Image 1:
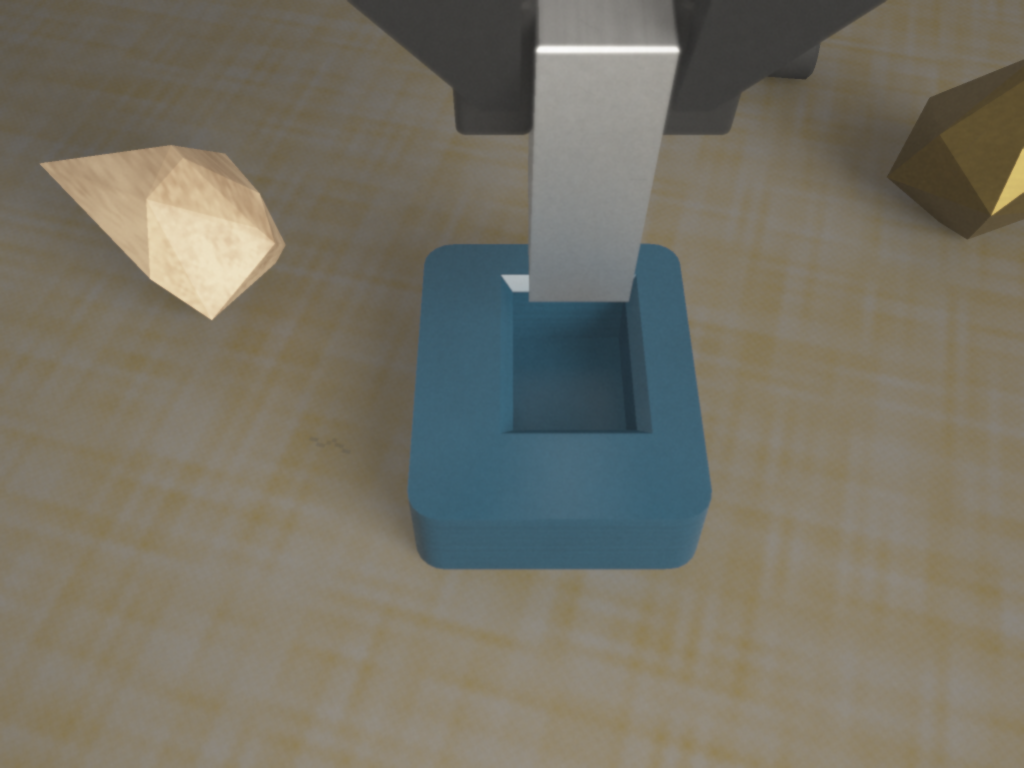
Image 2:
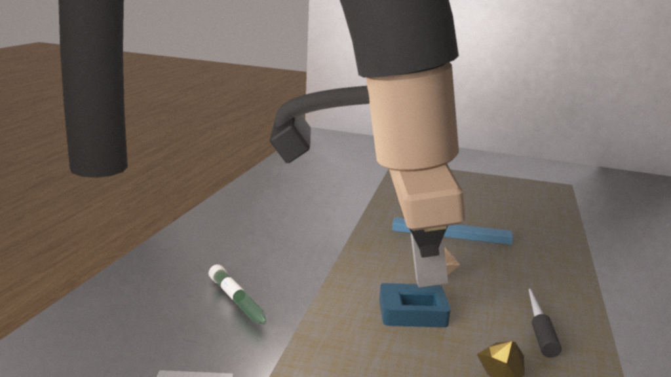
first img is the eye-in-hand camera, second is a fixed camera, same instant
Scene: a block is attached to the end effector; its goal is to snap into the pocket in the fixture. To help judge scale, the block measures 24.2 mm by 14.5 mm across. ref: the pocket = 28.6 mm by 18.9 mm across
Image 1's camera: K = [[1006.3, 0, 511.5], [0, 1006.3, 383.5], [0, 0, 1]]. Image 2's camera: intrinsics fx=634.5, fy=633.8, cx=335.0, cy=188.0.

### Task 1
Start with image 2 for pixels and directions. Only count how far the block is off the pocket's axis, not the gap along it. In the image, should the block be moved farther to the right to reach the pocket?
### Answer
No

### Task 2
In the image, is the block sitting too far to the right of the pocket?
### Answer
Yes

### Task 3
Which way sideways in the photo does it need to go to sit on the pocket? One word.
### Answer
left

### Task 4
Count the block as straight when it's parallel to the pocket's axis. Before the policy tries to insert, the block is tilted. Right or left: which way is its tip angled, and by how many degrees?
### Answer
Right, 11 degrees

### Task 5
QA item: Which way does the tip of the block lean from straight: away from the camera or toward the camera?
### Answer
The tip leans 3° away from the camera.

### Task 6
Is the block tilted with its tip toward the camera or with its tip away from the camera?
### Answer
It's tilted 3° with its tip away from the camera.
